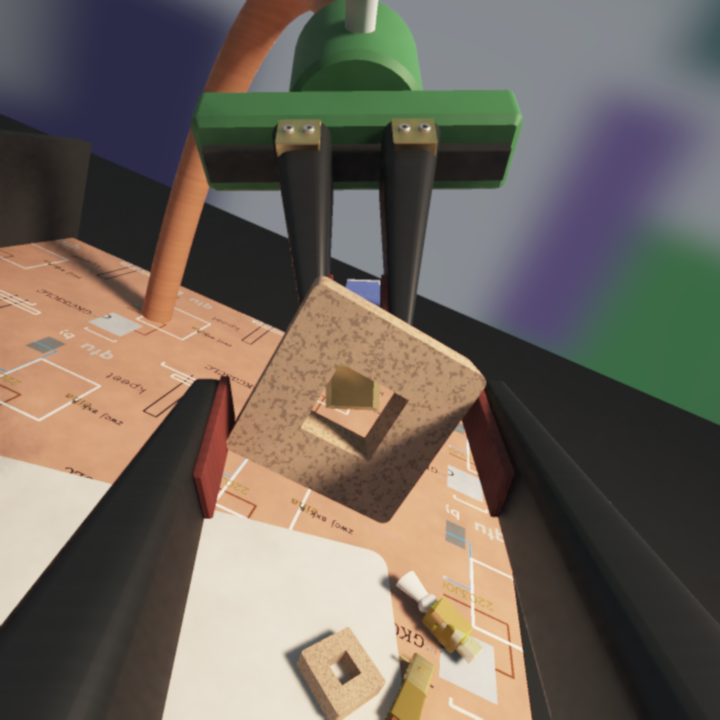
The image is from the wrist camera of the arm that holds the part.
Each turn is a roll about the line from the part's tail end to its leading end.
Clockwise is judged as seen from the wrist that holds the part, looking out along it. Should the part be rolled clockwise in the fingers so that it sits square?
No
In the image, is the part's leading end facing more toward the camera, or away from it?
Away
